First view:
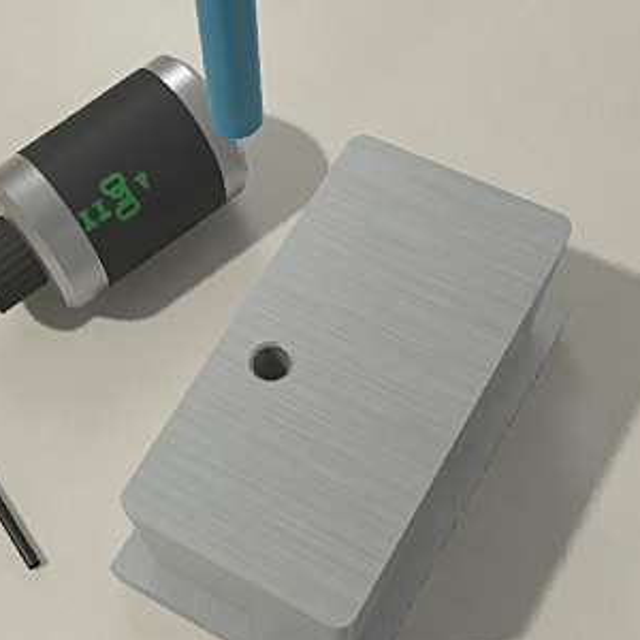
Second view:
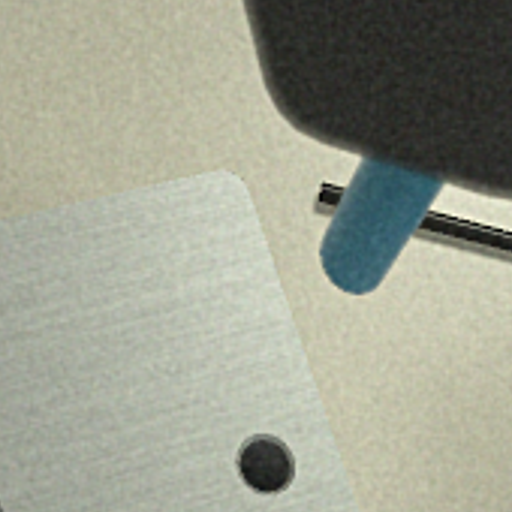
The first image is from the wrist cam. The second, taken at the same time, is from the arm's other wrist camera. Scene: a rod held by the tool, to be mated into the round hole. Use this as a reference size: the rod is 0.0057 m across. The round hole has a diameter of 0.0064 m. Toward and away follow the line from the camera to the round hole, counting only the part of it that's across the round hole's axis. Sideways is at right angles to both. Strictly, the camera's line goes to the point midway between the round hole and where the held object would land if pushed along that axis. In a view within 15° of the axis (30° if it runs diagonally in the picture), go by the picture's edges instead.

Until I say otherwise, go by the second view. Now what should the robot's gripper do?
Tilt the rod's top 2.7° left, pivoting on its lower end. Move the rod 0.9 mm closer to the camera. Then push it straight in.
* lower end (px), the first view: [237, 118]
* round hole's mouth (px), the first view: [271, 361]
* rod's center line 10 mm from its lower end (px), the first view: [229, 42]
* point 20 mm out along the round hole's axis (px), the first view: [264, 298]
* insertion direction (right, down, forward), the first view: [0.10, 0.32, 0.94]
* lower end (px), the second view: [353, 257]
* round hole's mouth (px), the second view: [265, 464]
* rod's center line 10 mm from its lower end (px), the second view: [383, 205]
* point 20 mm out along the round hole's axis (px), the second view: [287, 414]
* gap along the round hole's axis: 57.8 mm
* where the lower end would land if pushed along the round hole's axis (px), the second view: [269, 458]
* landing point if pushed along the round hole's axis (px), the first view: [265, 363]

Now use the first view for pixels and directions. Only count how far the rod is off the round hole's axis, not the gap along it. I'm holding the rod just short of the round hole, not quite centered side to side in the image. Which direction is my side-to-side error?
Leftward.

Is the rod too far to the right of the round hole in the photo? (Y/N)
N
